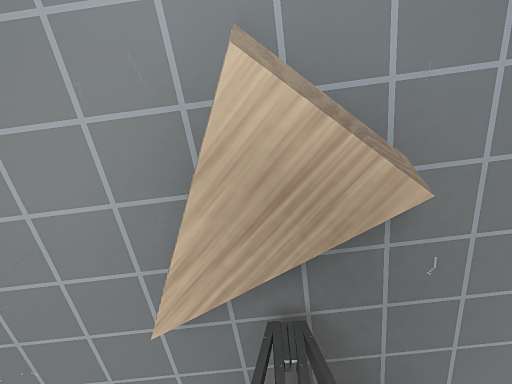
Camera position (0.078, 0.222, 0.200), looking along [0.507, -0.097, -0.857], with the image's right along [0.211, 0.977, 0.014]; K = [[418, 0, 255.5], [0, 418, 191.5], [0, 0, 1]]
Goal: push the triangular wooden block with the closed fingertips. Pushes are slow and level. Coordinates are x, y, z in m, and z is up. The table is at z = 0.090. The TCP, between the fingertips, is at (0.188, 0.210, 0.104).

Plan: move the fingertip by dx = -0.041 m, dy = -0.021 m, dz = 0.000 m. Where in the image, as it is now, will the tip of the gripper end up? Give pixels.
(190, 241)

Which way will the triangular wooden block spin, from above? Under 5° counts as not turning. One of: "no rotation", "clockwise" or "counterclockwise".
clockwise
